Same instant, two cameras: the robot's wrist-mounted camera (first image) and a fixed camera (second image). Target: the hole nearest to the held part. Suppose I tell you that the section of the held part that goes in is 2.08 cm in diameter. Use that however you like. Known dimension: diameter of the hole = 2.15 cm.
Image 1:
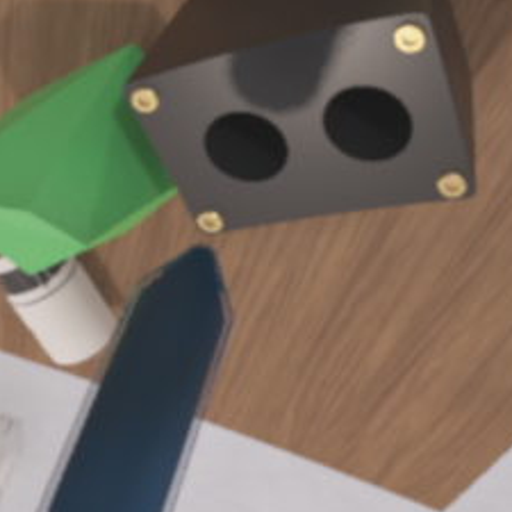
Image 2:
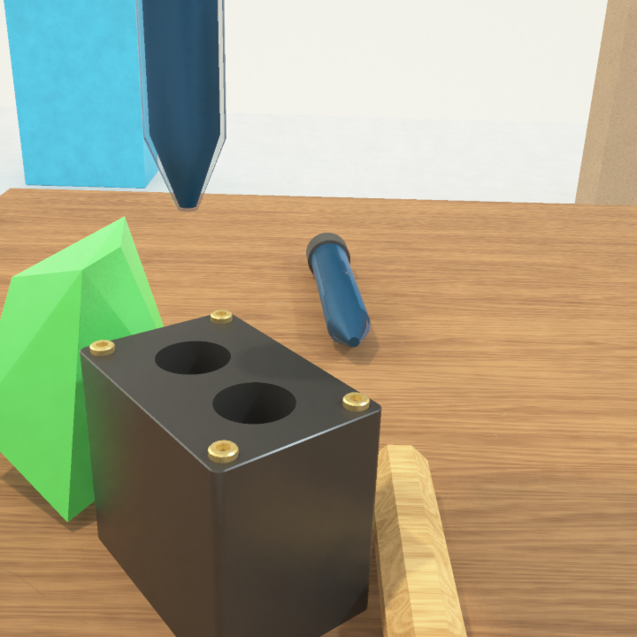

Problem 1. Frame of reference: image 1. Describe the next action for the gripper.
It's lined up and straight, so guide it straight in.
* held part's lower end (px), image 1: (204, 251)
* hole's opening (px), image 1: (245, 147)
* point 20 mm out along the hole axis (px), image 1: (228, 190)
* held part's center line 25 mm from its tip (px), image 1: (172, 333)
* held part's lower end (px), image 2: (187, 209)
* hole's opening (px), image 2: (193, 357)
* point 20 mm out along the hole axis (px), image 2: (190, 291)
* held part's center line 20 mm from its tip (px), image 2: (185, 132)
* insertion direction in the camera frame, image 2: [-0.03, 0.92, 0.40]
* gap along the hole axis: 43.4 mm
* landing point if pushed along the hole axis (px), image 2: (193, 357)
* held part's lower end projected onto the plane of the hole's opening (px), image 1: (246, 147)
